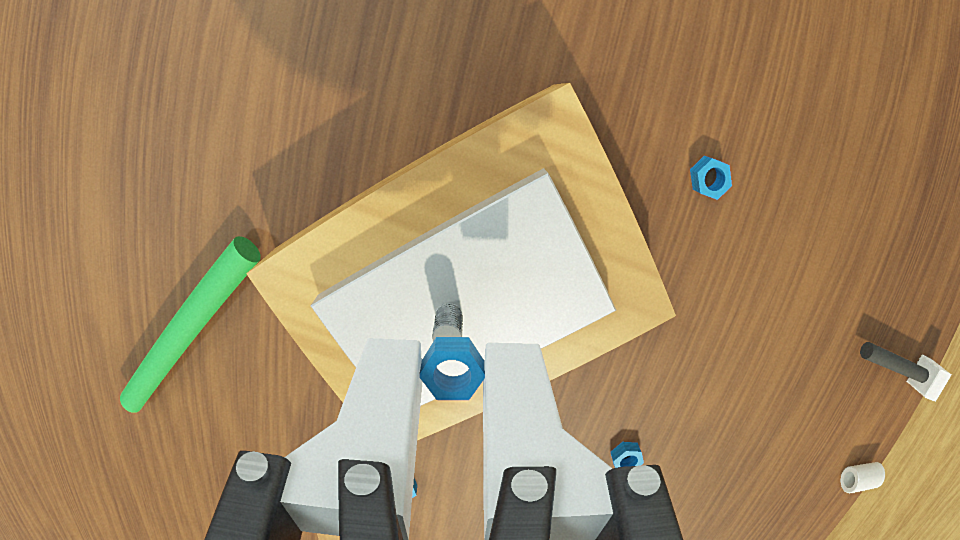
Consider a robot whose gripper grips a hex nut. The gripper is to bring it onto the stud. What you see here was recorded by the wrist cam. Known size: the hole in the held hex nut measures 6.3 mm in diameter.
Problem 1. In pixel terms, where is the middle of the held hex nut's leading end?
(453, 360)
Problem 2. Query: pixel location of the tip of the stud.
(447, 338)
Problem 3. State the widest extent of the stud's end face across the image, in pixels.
30
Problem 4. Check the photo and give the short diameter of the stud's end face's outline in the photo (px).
26
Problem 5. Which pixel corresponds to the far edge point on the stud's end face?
(446, 350)
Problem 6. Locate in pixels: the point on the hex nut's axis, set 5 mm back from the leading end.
(452, 376)
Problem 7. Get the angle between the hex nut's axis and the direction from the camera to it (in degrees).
31
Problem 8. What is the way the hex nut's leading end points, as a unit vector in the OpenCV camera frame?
[-0.02, -0.35, 0.94]
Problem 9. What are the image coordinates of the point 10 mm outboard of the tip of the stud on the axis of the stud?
(444, 365)
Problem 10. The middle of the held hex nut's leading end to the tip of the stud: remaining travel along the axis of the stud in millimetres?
10.5 mm
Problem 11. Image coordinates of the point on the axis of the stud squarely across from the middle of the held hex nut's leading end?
(444, 366)
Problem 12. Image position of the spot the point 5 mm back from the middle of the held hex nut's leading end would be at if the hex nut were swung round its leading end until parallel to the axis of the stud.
(452, 376)
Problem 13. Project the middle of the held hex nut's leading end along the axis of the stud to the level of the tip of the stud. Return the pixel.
(454, 332)
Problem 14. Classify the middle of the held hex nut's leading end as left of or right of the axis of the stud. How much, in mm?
1.4 mm right
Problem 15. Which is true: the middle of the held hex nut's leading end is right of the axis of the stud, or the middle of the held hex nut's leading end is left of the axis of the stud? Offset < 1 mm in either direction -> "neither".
right
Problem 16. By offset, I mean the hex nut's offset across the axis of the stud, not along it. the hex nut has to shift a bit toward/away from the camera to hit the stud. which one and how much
away, 1.3 mm
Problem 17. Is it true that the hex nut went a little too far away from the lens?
No
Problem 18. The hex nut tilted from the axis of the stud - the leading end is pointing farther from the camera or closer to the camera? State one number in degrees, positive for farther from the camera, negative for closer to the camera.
0
